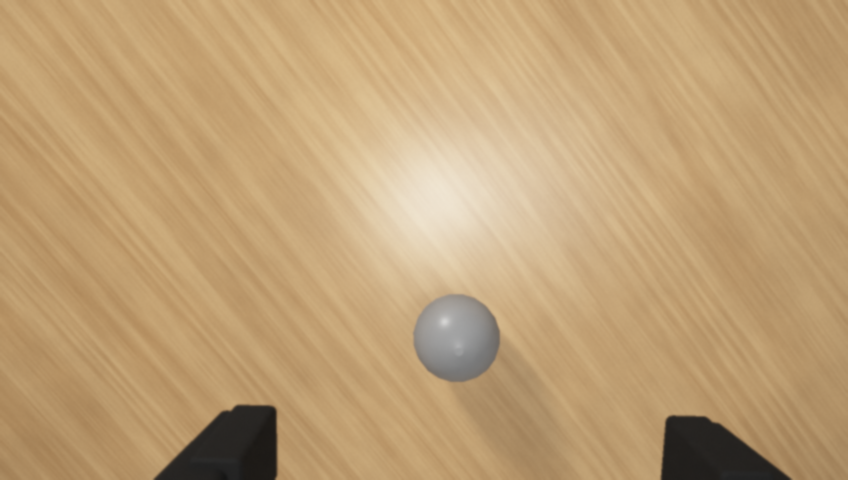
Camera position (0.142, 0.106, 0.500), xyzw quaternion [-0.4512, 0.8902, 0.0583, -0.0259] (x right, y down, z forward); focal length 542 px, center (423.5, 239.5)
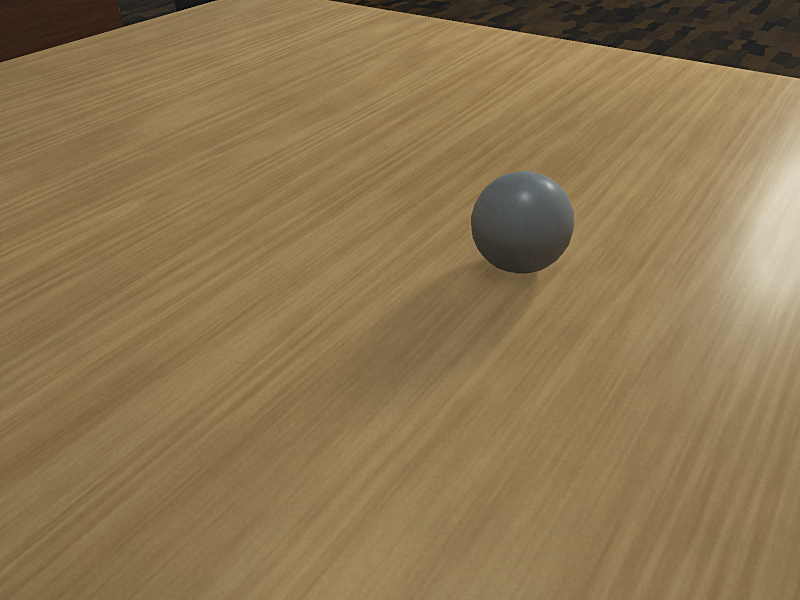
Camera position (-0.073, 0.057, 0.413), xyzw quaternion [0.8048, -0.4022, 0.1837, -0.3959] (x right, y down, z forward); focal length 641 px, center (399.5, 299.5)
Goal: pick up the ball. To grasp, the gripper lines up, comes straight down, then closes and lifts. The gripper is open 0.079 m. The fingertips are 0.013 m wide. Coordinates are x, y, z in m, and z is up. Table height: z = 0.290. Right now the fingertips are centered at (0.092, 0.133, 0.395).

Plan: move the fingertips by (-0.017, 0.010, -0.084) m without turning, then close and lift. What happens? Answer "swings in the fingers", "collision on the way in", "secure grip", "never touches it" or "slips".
slips
